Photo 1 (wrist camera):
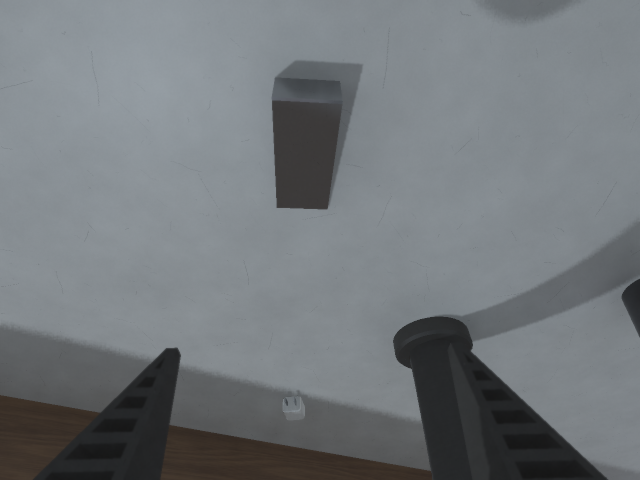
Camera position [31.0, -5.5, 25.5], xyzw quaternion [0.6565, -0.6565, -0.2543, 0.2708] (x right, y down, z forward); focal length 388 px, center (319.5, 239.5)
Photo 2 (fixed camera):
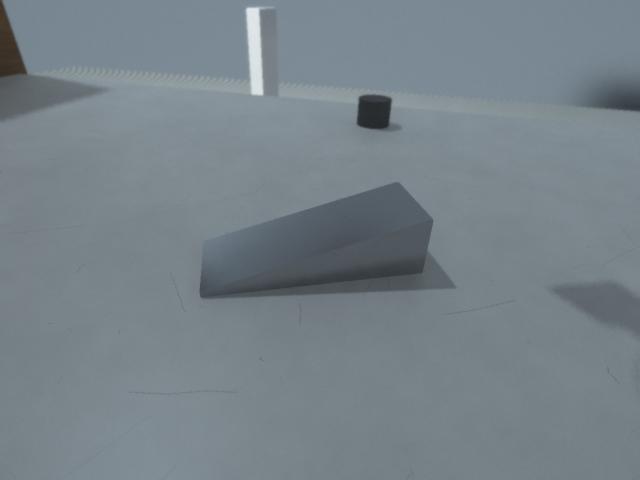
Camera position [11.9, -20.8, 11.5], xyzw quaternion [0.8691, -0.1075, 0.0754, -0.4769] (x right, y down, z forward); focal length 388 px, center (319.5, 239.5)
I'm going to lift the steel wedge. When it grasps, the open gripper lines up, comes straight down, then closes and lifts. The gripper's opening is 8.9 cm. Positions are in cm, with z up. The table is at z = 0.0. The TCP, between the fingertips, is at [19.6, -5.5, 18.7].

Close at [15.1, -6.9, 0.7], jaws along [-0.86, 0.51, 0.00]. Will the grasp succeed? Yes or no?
No
